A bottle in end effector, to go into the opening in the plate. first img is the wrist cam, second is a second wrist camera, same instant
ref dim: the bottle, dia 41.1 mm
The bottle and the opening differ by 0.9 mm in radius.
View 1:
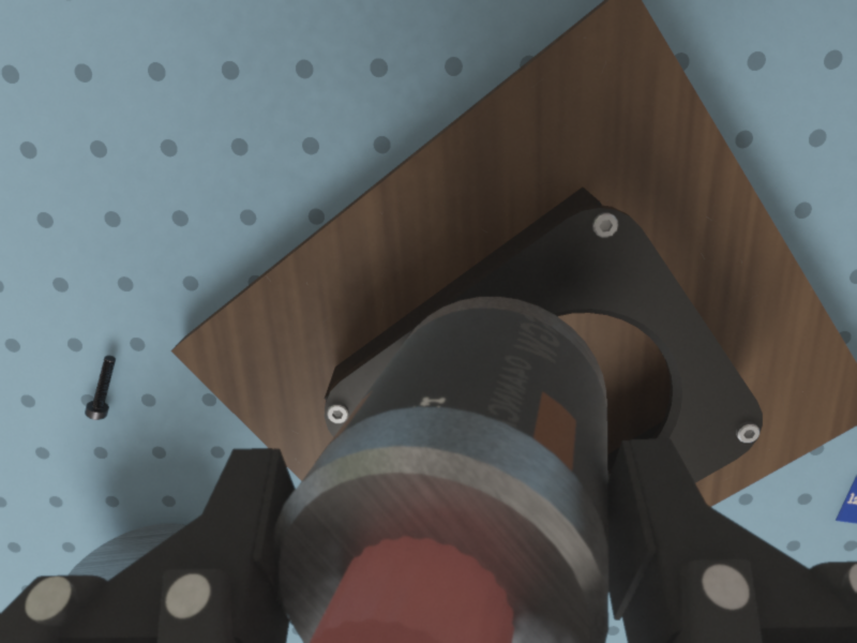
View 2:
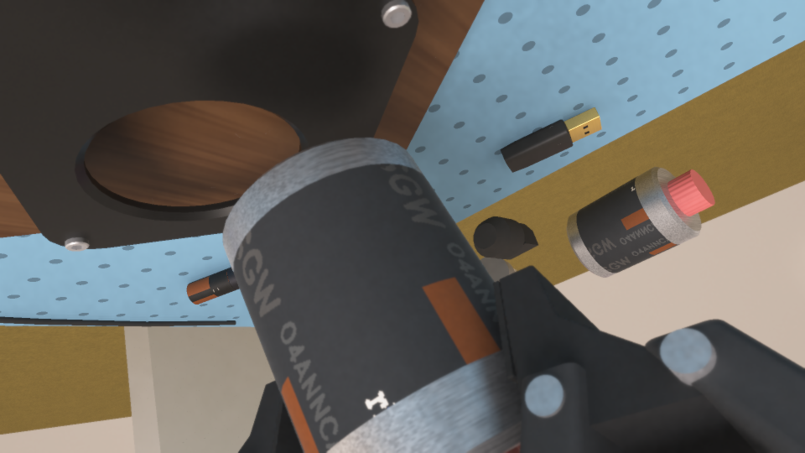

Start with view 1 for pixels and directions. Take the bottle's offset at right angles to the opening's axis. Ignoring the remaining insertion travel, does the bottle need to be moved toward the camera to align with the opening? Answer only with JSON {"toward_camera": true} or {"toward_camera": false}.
{"toward_camera": false}

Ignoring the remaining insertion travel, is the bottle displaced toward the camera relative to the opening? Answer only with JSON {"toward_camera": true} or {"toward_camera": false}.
{"toward_camera": true}

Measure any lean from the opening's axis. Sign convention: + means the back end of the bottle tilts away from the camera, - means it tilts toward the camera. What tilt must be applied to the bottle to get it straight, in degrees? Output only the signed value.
+5

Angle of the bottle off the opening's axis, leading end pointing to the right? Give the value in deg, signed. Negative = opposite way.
12

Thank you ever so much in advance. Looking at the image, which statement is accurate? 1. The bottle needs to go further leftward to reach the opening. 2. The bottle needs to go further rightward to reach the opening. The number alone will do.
2

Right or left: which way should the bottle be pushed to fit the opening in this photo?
It should be pushed to the right.
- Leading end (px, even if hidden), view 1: (497, 393)
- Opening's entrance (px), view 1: (577, 405)
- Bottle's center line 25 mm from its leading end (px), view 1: (474, 463)
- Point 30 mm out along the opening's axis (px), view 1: (610, 486)
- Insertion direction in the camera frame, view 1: [0.02, -0.37, 0.93]
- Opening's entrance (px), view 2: (202, 170)
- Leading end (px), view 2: (322, 205)
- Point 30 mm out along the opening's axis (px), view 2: (224, 303)
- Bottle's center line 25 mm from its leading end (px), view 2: (376, 309)
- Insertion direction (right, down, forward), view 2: [-0.28, -0.89, 0.37]
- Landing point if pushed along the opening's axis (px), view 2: (305, 140)
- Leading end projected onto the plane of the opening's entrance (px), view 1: (491, 358)

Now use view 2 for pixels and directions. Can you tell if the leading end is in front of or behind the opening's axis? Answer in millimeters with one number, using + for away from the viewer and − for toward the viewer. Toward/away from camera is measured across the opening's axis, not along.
-5

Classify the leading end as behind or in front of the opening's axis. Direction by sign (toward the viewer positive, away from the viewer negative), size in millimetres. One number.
5
